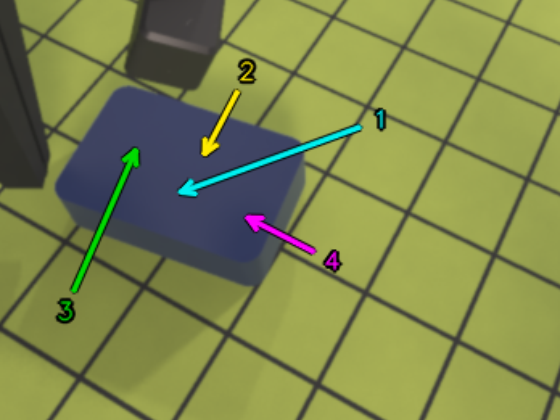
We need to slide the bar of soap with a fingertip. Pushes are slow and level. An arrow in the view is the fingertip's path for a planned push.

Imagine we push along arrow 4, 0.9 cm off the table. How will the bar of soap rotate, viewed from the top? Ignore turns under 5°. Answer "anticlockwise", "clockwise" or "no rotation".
no rotation
